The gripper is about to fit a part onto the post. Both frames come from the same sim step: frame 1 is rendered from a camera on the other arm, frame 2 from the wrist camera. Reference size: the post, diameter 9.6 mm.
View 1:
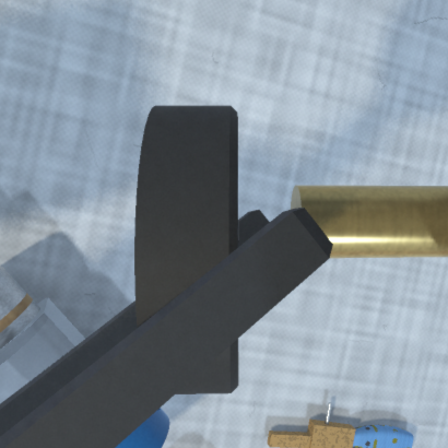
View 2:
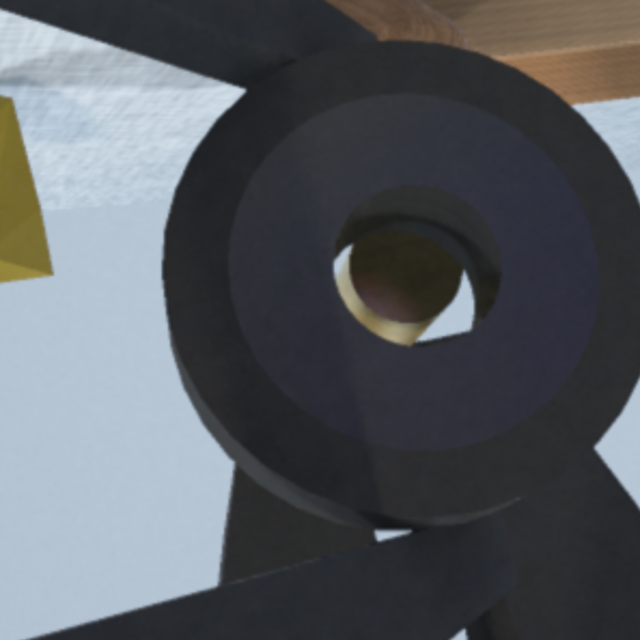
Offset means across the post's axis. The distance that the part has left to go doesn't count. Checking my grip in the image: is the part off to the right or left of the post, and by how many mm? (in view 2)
Left, 1.9 mm

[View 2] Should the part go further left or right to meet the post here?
right

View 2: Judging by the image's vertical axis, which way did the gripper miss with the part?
Down

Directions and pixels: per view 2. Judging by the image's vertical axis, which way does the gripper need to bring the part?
Up

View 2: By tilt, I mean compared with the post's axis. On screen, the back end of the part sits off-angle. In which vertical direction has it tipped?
Up

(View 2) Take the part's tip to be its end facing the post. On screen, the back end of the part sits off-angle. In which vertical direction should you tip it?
Down
